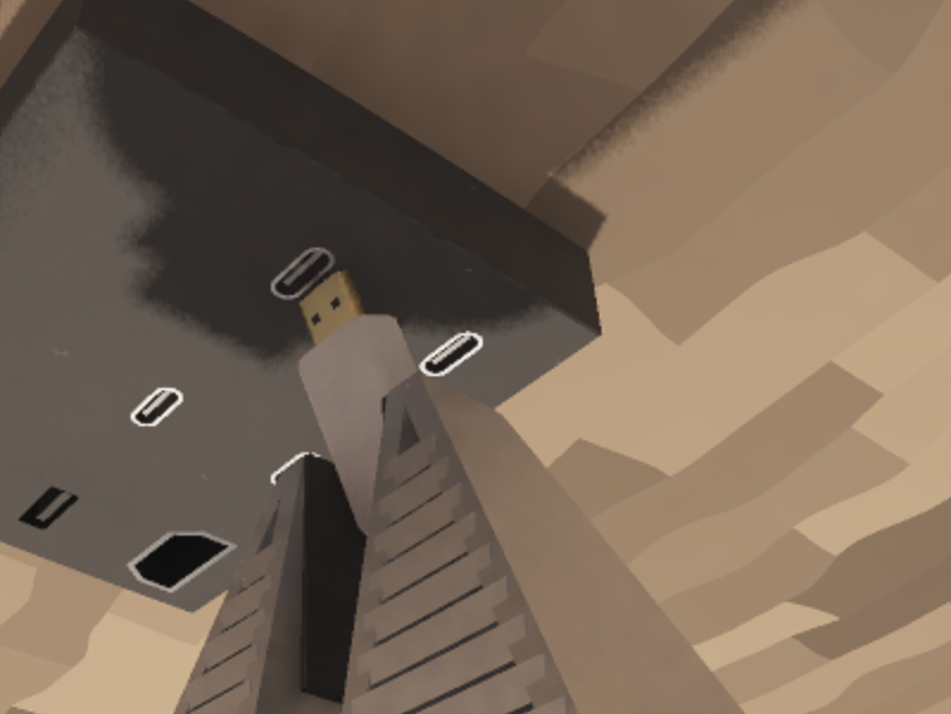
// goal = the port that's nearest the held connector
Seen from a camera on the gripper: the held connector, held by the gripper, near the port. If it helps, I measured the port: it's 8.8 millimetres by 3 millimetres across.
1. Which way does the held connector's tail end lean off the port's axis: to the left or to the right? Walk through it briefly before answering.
Tip at (323, 286)
10 mm back along its center line: (353, 362)
If it were straight, that would be at (321, 352)
The difference has a component of 32.9 px to the right
At about 8.9 px/mm, that's 32.9 / 8.9 = 3.7 mm
Its tail end leans asin(3.7 / 10) = 22° that way, so its tip points to the left
Answer: Right
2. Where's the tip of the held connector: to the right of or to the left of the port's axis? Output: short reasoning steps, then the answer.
Tip at (323, 286), port at (302, 273)
Gap along the axis ≈ 0.7 mm
Pushed straight in, it lands at (323, 282)
Its miss has a component of 21.9 px to the right
Scale that way ≈ 8.6 px/mm
Offset = 21.9 / 8.6 = 2.5 mm
Answer: Right
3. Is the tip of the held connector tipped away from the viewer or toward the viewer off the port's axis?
Toward
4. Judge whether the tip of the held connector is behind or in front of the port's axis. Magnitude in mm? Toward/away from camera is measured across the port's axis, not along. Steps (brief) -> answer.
Tip at (323, 286), port at (302, 273)
Gap along the axis ≈ 0.7 mm
Pushed straight in, it lands at (323, 282)
Its miss has a component of 8.3 px away from the viewer
Scale that way ≈ 5.92 px/mm
Offset = 8.3 / 5.92 = 1.4 mm
Answer: Behind, 1.4 mm
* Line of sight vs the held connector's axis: 67 degrees
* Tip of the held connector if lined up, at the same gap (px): (301, 277)
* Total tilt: 28 degrees
